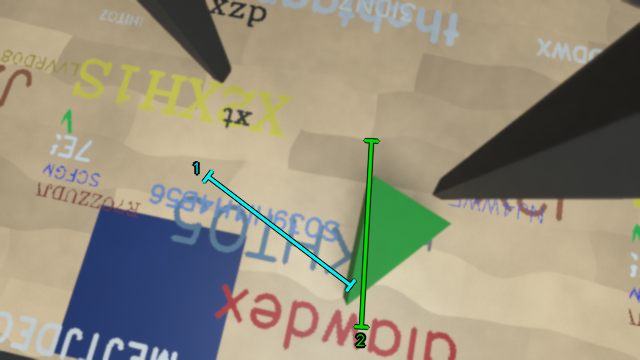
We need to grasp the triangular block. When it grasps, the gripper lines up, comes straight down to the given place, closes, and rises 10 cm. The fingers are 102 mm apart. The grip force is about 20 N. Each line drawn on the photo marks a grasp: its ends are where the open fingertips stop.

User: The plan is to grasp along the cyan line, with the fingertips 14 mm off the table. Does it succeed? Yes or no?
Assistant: No

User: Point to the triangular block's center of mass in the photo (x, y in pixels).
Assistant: (384, 235)
